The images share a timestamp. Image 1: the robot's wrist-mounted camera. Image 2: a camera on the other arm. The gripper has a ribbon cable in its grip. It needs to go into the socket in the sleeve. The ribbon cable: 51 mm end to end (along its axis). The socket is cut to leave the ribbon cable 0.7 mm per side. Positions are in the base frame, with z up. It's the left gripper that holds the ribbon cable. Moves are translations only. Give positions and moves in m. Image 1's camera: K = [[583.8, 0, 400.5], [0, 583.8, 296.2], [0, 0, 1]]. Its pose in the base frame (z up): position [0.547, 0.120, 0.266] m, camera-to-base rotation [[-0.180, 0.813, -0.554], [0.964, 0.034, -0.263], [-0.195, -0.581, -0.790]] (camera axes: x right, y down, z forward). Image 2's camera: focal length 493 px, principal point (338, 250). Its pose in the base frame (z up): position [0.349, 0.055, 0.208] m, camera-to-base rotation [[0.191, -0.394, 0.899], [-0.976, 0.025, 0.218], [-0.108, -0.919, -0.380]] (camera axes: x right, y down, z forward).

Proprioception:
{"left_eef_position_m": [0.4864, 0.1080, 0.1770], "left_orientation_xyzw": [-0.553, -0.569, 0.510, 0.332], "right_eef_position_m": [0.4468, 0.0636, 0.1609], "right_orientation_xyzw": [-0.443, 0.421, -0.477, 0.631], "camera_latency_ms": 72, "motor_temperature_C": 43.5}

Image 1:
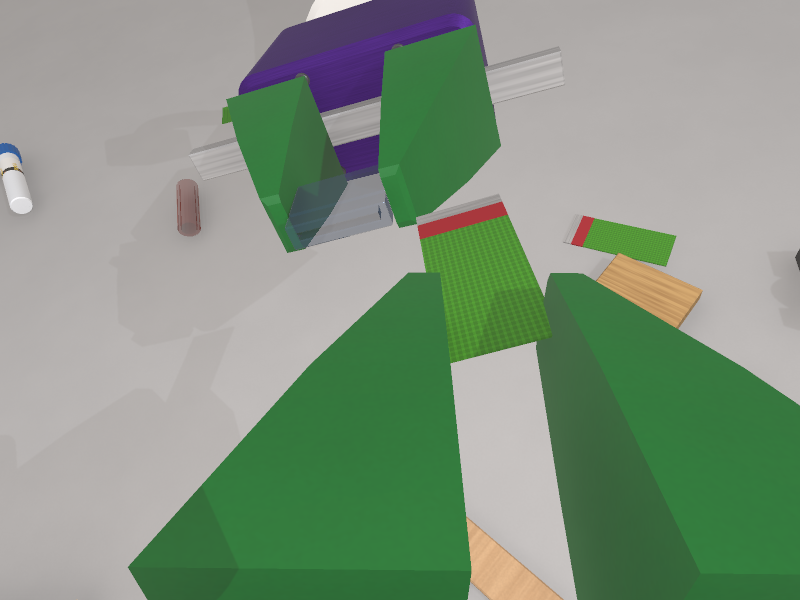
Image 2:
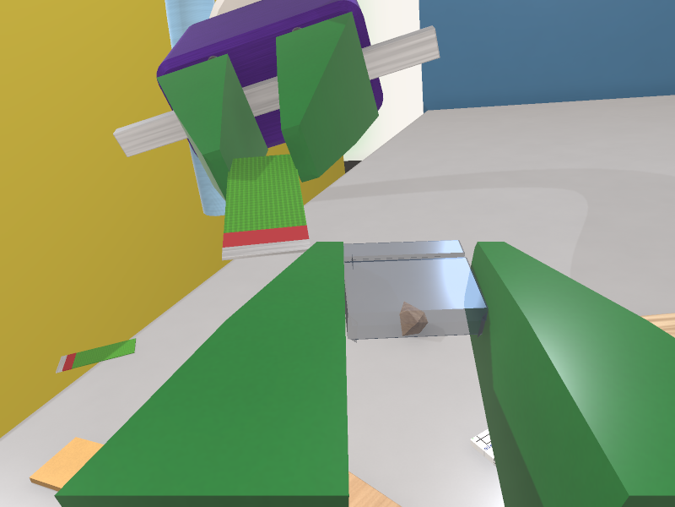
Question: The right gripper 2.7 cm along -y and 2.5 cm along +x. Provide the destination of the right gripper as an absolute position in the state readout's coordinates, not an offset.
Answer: [0.4718, 0.0366, 0.1609]
